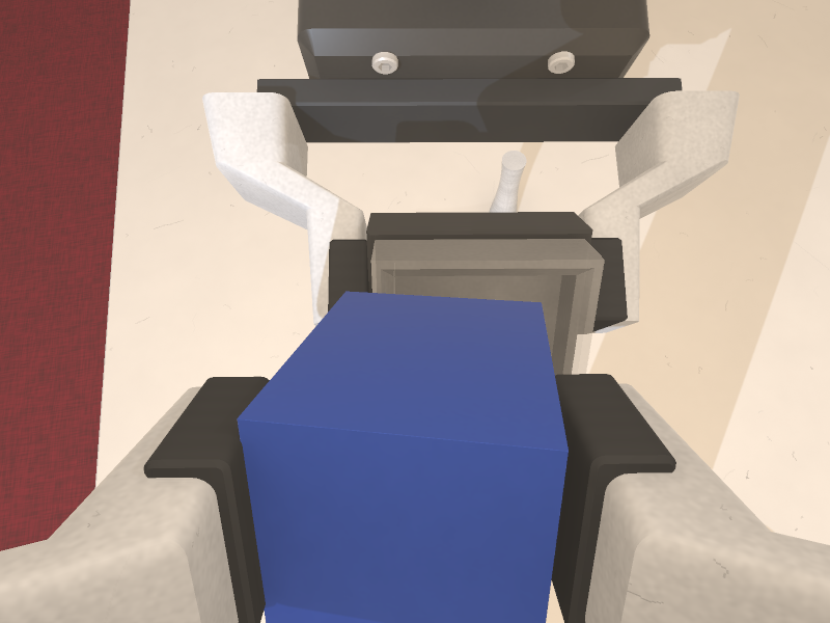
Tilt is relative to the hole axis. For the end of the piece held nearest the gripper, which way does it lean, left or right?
left
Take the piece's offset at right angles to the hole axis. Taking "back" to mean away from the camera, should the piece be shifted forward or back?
back
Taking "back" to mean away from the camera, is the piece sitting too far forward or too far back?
too far forward
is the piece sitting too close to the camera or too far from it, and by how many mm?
too close to the camera, 2.5 mm
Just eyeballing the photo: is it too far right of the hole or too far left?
It's too far left.
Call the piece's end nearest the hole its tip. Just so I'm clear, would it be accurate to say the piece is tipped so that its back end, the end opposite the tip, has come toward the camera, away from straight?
Yes
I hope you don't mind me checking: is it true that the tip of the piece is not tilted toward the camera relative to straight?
Yes
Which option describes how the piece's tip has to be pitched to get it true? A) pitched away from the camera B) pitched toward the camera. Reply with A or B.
B
